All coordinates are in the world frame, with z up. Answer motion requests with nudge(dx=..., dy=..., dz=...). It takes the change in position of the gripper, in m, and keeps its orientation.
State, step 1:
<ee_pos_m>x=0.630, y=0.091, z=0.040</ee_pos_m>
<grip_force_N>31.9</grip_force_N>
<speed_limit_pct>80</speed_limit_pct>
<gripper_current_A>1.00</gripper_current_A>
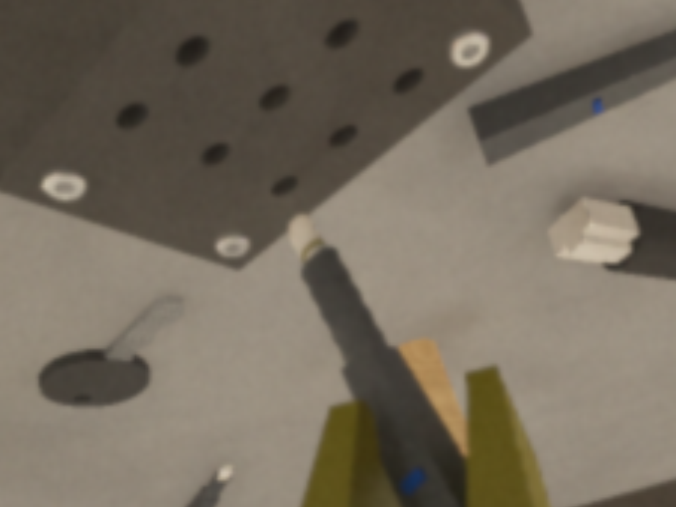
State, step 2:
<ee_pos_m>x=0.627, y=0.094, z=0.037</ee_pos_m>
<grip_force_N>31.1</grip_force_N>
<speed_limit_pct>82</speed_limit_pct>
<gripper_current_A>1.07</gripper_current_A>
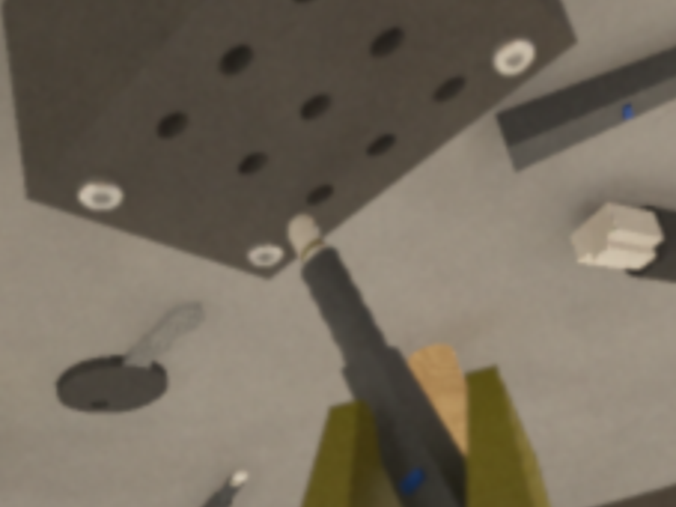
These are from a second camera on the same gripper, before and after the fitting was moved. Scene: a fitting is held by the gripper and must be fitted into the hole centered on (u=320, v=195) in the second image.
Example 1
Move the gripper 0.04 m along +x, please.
nudge(dx=0.040, dy=0.000, dz=0.000)
